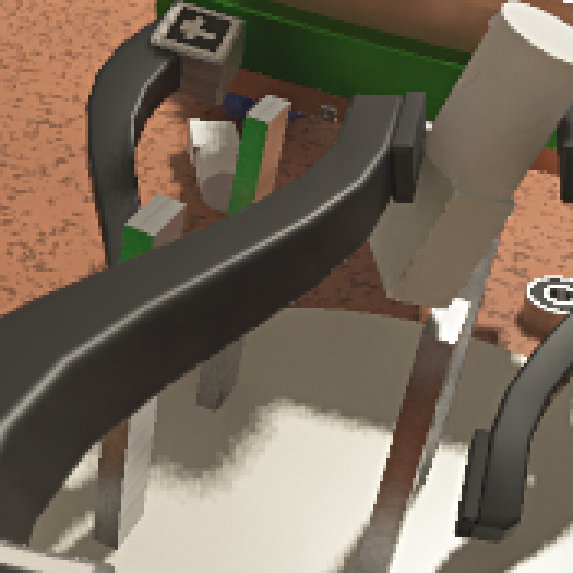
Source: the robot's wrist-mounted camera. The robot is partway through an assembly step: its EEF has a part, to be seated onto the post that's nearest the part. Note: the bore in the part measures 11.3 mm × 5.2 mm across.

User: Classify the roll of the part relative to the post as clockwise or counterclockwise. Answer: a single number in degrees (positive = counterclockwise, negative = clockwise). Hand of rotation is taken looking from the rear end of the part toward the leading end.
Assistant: 30
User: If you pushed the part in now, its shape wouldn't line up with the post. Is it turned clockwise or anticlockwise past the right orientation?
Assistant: It's turned anticlockwise past it.
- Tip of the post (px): (446, 317)
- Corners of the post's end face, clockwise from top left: (439, 293), (470, 302), (454, 343), (421, 333)
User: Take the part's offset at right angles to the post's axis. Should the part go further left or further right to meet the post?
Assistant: right
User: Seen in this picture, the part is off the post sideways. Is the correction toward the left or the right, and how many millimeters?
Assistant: Toward the right, 7 mm
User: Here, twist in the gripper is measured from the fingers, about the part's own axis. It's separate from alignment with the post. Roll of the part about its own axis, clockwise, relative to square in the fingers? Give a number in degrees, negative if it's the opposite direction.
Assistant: -21
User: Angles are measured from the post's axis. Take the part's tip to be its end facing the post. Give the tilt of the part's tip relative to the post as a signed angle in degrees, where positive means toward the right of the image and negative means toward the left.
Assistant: -15°
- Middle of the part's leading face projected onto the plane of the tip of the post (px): (398, 288)
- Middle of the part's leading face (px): (403, 268)
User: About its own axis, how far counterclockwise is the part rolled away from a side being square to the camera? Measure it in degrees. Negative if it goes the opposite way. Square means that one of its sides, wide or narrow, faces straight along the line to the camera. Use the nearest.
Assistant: 33
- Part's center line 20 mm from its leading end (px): (475, 156)
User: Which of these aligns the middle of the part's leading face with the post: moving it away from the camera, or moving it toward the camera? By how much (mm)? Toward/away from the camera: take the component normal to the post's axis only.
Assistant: 4 mm toward
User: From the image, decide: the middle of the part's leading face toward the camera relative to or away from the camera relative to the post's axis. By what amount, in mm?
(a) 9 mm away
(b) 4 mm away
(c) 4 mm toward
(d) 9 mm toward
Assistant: b
